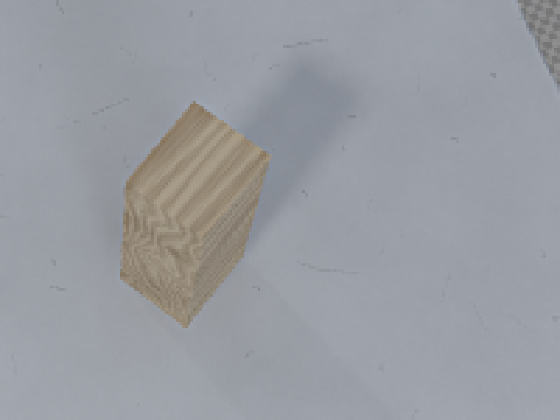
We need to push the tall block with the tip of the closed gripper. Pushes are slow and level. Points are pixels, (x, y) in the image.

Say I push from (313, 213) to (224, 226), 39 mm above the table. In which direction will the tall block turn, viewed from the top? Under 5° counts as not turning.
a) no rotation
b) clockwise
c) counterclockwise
a
